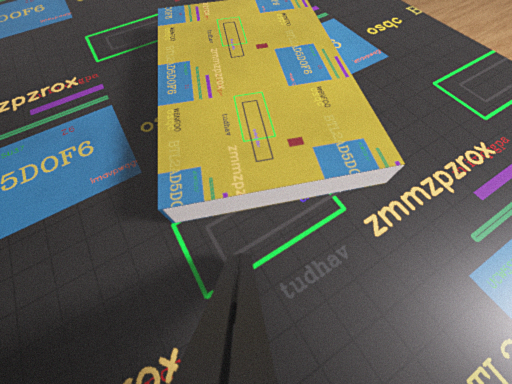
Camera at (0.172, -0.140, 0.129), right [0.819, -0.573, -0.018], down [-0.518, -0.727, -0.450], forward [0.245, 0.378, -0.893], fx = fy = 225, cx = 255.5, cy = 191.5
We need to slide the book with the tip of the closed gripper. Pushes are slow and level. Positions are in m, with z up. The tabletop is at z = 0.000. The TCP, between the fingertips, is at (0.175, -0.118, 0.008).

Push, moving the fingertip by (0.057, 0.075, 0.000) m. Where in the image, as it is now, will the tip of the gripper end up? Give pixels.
(250, 126)

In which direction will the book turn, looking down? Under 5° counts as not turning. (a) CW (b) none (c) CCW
b

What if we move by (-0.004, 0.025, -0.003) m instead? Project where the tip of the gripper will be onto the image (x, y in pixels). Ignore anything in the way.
(211, 229)

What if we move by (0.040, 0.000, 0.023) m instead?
(307, 204)
